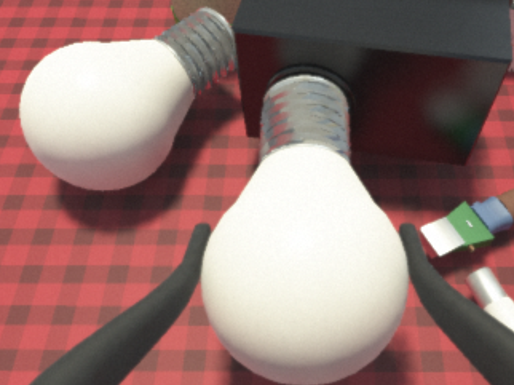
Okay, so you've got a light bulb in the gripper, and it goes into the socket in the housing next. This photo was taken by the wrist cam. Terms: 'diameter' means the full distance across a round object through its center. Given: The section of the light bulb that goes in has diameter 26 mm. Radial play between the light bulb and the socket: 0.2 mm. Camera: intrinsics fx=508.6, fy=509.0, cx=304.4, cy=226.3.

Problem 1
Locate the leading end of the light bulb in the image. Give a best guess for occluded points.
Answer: [304, 105]
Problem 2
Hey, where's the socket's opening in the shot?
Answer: [309, 103]
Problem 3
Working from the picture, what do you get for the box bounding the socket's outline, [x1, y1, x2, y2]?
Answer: [269, 71, 351, 132]
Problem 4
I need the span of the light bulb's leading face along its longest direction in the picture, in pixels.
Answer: 79 px
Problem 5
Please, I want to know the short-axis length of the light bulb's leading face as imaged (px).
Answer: 55 px
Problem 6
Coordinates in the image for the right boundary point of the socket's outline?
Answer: [349, 113]
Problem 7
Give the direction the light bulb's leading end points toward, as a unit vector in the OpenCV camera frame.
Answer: [0.00, -0.87, 0.50]
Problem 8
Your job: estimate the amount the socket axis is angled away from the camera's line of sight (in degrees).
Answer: 46°
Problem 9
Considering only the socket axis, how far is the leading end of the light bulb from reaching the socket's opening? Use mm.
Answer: 8 mm
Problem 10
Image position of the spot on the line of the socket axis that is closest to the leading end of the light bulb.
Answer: [305, 122]
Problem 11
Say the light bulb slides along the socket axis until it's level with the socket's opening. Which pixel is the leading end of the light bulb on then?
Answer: [309, 86]
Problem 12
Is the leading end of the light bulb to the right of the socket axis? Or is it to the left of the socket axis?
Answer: Left
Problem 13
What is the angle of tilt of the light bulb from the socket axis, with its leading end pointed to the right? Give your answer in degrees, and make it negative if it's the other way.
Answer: -10
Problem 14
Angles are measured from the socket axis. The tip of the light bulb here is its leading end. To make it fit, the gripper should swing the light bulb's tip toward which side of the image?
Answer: Right
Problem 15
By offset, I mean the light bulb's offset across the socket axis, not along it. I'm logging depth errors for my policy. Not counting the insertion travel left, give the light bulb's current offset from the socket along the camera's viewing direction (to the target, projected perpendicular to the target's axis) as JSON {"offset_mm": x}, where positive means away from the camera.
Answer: {"offset_mm": -7}
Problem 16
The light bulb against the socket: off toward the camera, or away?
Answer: toward the camera
